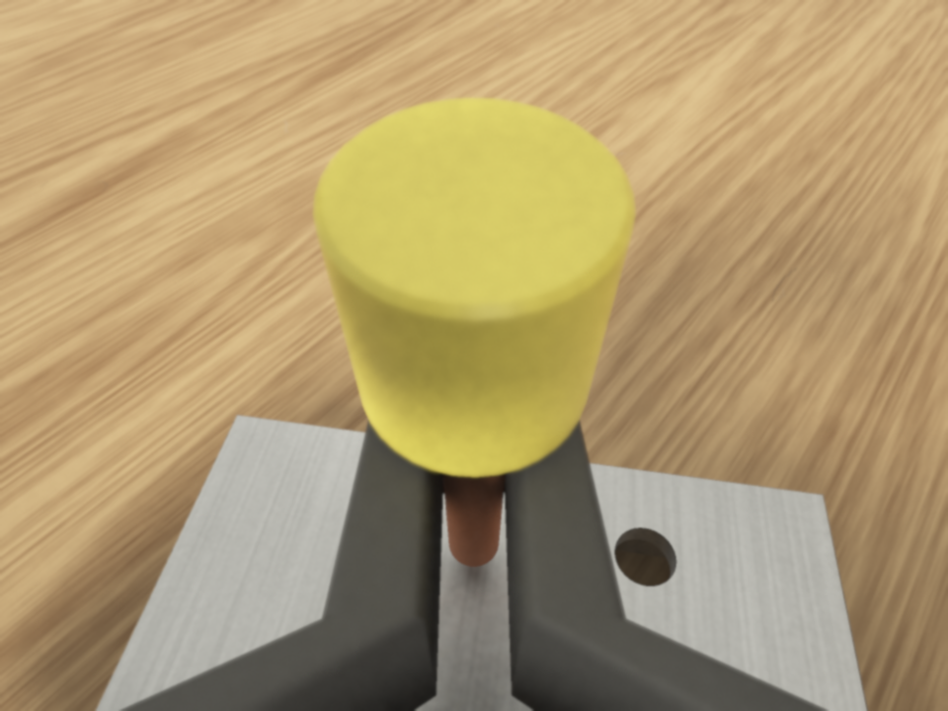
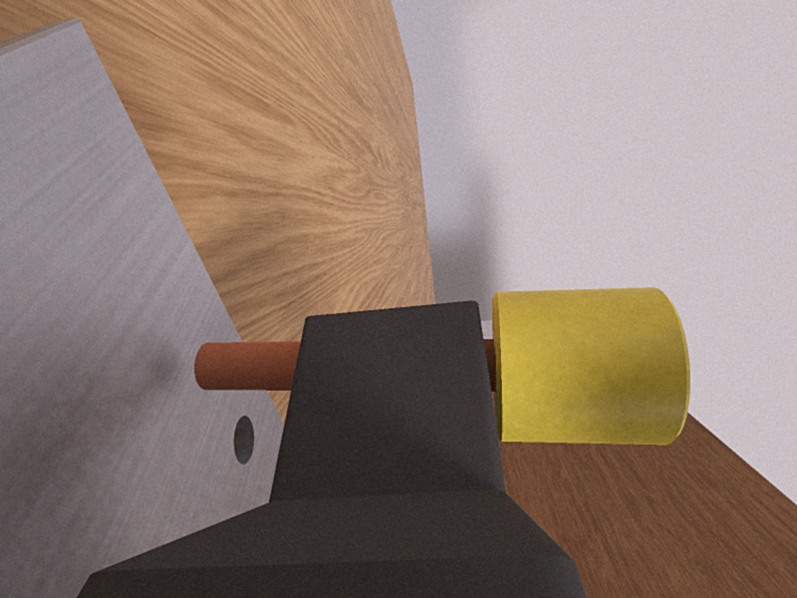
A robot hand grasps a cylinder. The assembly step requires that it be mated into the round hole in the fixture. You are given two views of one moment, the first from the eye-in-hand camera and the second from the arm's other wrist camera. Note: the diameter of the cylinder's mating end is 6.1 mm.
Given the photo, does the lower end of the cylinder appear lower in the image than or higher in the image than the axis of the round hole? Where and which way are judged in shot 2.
higher
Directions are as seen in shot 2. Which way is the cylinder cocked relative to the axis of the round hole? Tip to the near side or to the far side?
far side
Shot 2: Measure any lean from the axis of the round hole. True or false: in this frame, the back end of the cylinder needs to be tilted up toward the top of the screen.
True
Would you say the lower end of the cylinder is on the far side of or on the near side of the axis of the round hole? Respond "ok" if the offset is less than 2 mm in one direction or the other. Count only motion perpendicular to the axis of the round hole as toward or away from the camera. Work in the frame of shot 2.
near side
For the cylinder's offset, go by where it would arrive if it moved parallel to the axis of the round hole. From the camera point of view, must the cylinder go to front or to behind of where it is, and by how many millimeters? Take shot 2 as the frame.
To behind, 18.5 mm
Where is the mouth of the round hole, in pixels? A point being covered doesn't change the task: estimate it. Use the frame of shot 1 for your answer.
[645, 556]
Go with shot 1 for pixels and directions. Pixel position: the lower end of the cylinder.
[473, 541]
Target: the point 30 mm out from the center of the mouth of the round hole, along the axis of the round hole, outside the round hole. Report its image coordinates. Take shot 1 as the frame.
[711, 418]
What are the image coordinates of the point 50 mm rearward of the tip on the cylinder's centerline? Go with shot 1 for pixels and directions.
[474, 247]
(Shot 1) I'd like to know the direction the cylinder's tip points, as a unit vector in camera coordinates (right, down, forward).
[0.00, 0.58, 0.82]
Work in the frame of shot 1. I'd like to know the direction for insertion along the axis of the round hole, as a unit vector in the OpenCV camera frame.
[0.00, 0.65, 0.76]
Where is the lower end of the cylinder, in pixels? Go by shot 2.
[207, 366]
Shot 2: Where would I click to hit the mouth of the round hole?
[244, 439]
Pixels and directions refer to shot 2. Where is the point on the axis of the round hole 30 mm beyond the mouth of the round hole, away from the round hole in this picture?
[427, 427]
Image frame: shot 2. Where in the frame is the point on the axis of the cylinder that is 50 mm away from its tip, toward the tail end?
[616, 364]
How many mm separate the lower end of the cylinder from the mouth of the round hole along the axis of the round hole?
3.6 mm
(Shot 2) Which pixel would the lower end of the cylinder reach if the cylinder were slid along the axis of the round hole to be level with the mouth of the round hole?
[181, 368]
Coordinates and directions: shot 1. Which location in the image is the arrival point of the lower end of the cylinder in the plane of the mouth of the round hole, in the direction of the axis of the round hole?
[473, 554]
